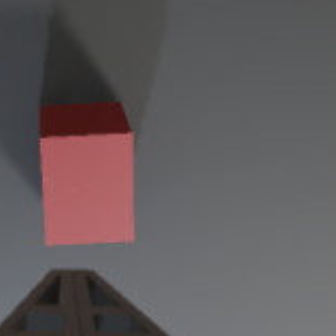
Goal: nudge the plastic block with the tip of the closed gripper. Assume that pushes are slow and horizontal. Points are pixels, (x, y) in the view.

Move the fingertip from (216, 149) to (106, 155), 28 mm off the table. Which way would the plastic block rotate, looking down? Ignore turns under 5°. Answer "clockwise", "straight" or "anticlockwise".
anticlockwise
